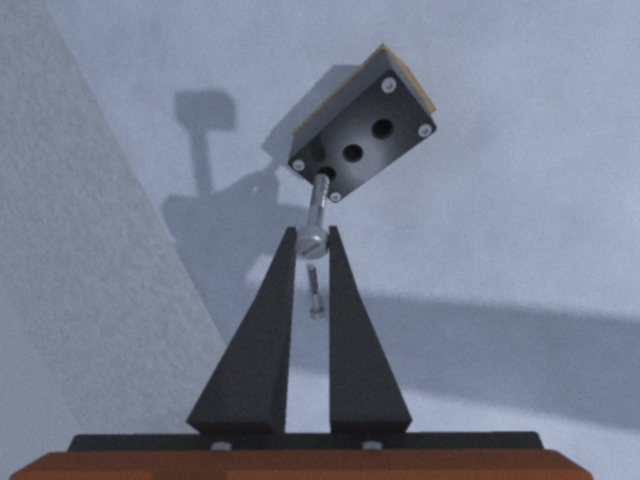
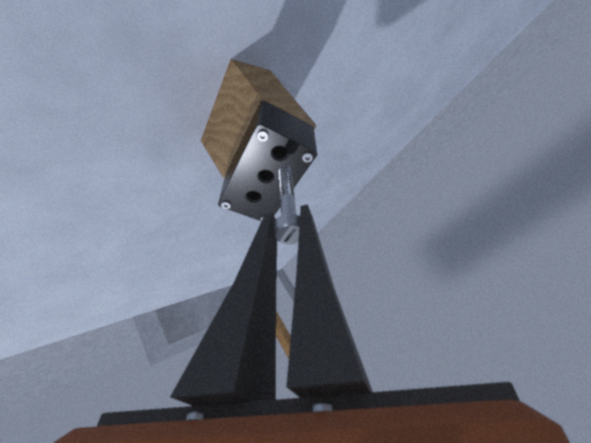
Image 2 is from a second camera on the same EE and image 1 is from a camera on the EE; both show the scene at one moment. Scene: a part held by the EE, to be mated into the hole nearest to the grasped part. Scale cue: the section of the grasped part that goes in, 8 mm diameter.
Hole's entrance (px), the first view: [326, 174]
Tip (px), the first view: [321, 179]
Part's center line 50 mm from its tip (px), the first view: [311, 245]
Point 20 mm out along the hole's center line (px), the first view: [325, 195]
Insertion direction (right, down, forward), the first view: [0.03, -0.70, 0.71]
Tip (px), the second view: [285, 169]
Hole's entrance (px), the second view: [279, 153]
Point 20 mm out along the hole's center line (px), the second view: [279, 172]
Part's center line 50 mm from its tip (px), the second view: [289, 231]
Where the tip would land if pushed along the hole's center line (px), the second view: [285, 158]
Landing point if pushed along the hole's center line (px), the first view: [322, 167]
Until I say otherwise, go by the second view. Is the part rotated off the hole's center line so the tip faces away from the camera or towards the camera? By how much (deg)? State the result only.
0°
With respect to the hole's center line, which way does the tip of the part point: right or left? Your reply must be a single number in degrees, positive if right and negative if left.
-3
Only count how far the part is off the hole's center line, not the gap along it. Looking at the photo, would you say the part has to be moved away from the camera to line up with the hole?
No
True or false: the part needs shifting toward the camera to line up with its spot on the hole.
True
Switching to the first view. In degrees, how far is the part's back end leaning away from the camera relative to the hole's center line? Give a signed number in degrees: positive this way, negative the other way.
0
